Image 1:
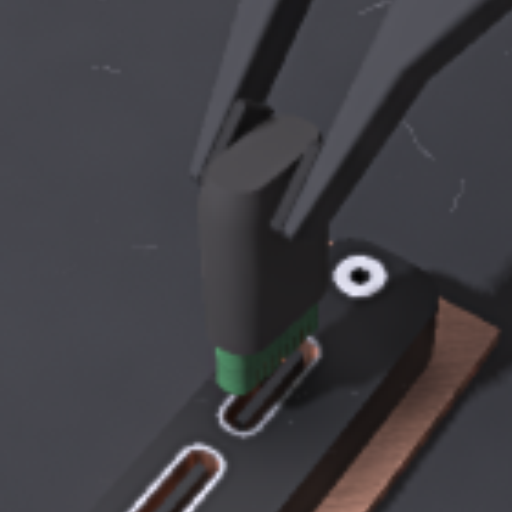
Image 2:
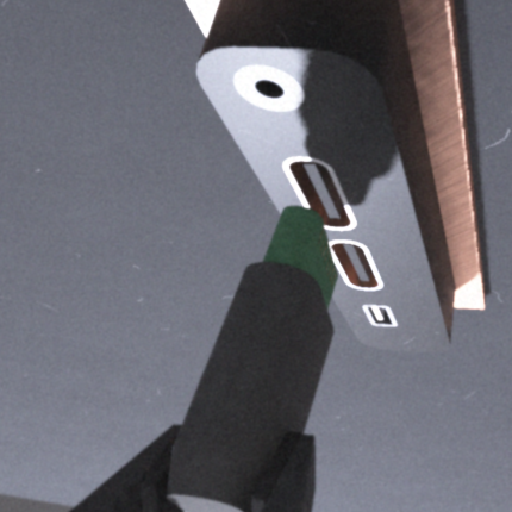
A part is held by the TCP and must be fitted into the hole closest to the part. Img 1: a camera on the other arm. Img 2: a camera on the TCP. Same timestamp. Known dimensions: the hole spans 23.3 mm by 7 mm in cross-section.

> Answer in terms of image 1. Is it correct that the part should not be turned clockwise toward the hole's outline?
Yes
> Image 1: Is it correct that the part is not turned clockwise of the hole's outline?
No
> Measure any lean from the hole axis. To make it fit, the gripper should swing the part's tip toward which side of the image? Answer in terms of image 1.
Right
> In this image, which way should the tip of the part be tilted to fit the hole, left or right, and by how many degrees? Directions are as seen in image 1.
Right, 2 degrees
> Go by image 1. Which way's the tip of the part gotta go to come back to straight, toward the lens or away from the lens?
Away
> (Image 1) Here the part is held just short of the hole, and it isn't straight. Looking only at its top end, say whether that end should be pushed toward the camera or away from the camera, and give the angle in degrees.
Toward the camera, 8°
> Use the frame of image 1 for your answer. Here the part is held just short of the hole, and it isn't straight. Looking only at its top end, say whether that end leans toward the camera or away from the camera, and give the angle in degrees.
Away from the camera, 8°
